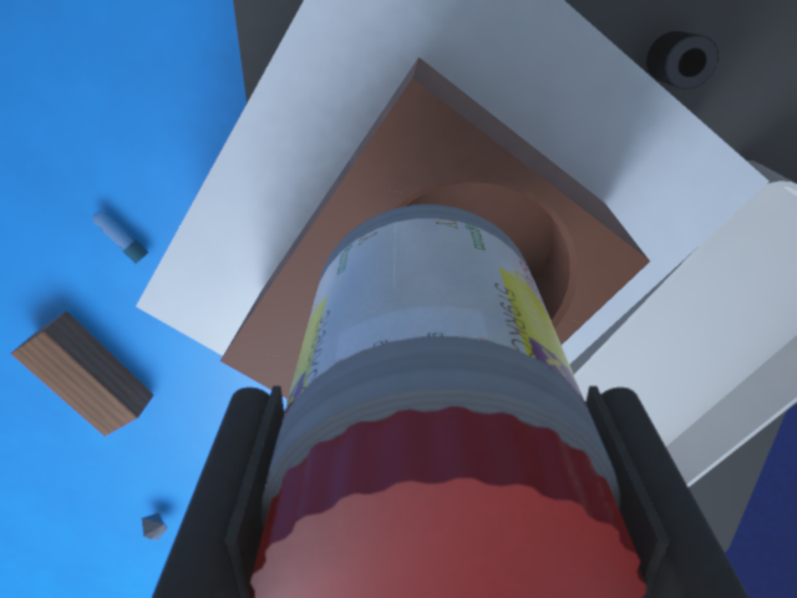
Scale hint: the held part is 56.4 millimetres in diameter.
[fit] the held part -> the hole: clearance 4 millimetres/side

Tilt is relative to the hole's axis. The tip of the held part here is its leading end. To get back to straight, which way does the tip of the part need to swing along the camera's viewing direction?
Away from the camera
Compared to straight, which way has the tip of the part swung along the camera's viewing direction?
Toward the camera
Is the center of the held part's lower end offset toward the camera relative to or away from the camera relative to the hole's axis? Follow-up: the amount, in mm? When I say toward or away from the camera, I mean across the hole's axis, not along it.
toward, 11.0 mm
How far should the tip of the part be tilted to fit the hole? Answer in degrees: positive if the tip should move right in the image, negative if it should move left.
+3°
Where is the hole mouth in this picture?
(469, 281)
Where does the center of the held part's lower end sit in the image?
(424, 301)
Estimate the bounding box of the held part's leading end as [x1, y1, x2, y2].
[327, 209, 523, 378]
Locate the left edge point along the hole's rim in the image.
(371, 284)
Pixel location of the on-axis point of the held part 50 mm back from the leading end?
(433, 438)
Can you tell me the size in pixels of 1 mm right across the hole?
3.1
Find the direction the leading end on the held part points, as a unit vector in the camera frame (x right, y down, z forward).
[0.00, -0.50, 0.86]
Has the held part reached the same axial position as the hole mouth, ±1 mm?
no
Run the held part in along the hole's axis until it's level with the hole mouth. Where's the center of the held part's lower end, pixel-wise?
(426, 251)
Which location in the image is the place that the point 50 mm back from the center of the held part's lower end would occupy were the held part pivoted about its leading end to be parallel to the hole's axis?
(418, 432)
